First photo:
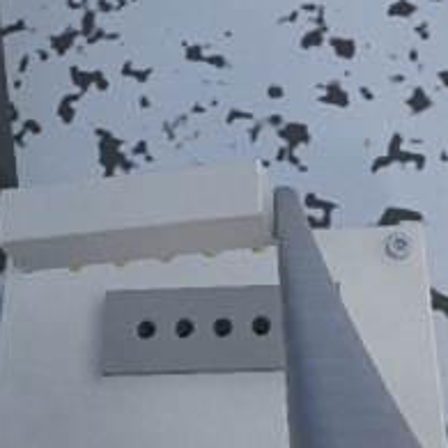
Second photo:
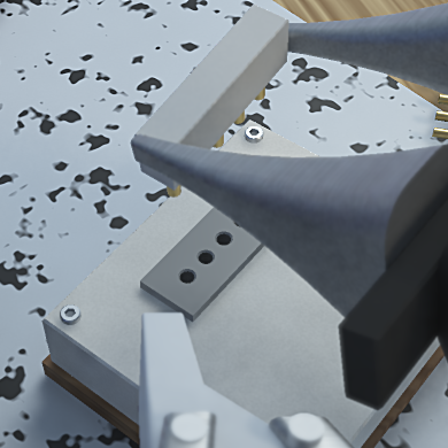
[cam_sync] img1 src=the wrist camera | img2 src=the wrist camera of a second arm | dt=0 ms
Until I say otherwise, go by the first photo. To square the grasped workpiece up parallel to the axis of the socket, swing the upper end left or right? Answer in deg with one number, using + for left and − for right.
-8

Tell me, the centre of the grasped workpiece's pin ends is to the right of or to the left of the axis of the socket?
Left

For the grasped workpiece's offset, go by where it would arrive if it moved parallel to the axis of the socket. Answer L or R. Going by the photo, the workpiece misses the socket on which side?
L

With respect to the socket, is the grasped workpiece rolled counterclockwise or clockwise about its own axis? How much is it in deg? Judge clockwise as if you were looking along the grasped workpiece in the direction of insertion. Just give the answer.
1° counterclockwise
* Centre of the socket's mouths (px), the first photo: x=221, y=326
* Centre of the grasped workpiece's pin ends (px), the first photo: x=165, y=253
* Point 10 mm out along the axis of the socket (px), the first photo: x=217, y=311
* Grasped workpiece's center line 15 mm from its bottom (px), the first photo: x=138, y=218
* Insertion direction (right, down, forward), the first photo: [0.09, 0.45, 0.89]
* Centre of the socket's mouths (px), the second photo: x=223, y=238
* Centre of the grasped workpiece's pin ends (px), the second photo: x=217, y=142
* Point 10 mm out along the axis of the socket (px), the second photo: x=225, y=214
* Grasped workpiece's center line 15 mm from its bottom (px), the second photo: x=214, y=97
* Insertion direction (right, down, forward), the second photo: [0.07, 0.52, 0.85]
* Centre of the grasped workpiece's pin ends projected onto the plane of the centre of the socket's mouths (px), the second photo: x=210, y=252
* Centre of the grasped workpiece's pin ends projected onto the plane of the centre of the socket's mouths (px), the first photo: x=193, y=328

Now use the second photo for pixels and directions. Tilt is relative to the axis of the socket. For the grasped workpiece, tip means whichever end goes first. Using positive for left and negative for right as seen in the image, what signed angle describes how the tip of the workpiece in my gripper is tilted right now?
-4°

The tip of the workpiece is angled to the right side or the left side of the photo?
It is angled to the right side.

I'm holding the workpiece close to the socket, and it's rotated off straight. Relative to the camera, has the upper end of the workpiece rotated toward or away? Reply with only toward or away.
toward

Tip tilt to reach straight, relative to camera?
7° toward the camera.
